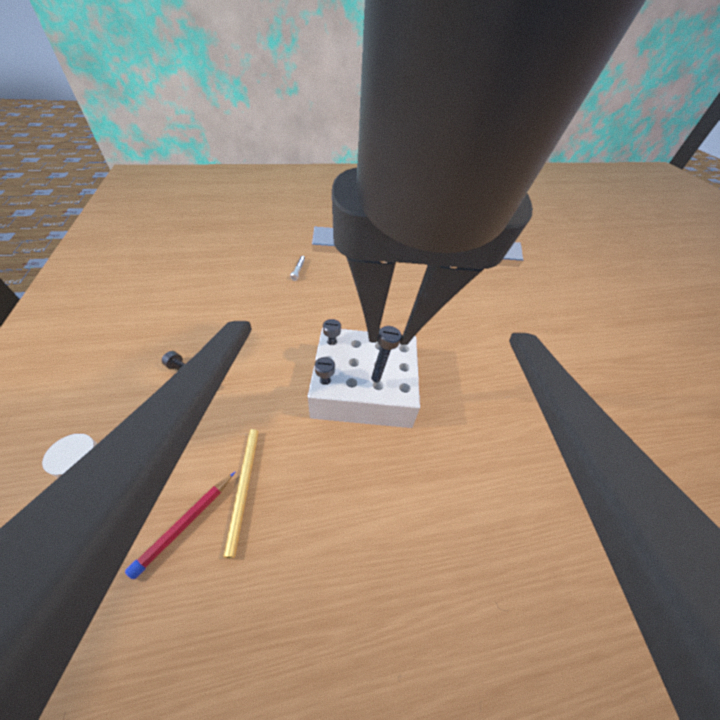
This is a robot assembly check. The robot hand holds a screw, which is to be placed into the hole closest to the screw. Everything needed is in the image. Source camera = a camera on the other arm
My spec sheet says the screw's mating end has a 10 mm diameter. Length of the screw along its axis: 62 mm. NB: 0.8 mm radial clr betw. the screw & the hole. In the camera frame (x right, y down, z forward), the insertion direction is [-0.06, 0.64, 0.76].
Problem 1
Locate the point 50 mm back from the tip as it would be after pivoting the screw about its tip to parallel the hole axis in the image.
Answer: (381, 342)
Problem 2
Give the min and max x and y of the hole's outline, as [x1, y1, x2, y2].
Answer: [372, 380, 384, 390]
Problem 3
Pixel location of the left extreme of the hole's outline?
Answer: (372, 384)
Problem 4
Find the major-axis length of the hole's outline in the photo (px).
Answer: 12 px
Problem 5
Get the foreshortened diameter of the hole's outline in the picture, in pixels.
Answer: 10 px
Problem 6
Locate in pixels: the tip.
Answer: (375, 378)
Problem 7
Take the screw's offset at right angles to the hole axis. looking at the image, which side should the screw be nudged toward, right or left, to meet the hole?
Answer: right
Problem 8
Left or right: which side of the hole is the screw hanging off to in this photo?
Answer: left
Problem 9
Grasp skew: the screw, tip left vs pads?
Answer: Yes
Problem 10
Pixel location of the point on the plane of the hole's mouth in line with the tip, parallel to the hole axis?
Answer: (374, 385)
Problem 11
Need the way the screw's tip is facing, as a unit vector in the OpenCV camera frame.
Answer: [-0.16, 0.63, 0.76]
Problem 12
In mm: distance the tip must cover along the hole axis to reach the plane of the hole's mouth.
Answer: 10.5 mm
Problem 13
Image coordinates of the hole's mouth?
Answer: (378, 385)
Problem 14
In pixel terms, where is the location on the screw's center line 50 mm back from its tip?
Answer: (387, 342)
